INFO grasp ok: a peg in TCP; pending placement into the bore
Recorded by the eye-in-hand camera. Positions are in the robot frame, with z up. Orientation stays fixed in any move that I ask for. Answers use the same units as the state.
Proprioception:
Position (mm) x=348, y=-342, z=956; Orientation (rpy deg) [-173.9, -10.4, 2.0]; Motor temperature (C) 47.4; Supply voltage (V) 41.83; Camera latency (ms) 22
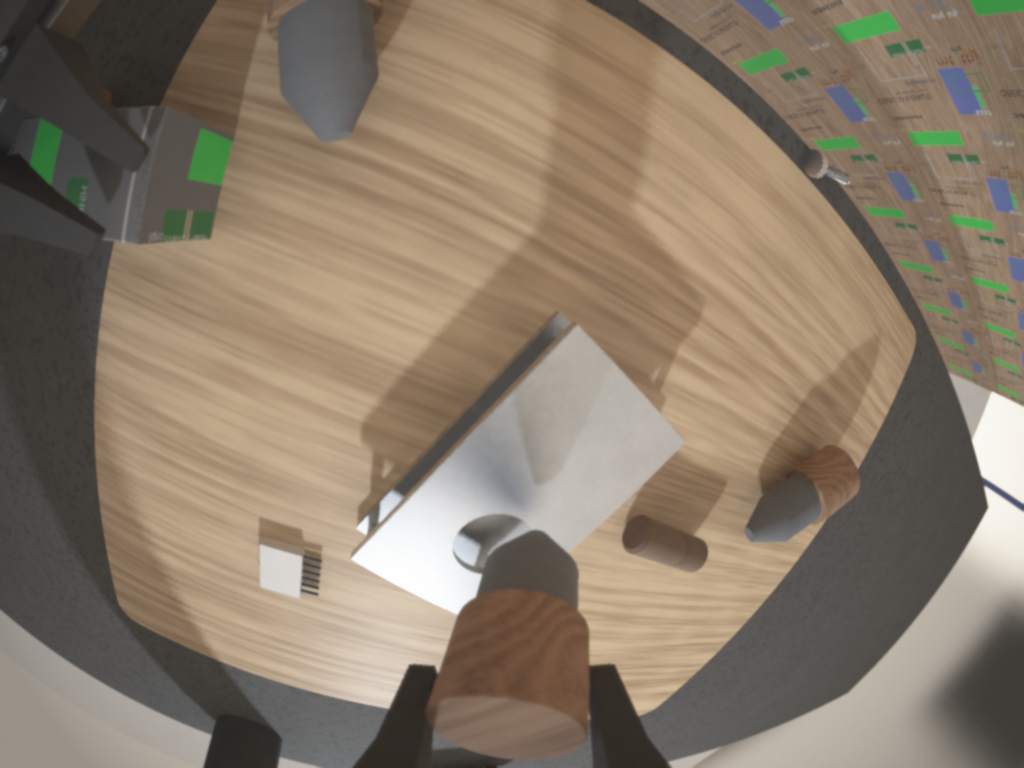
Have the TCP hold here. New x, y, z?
x=348, y=-342, z=956
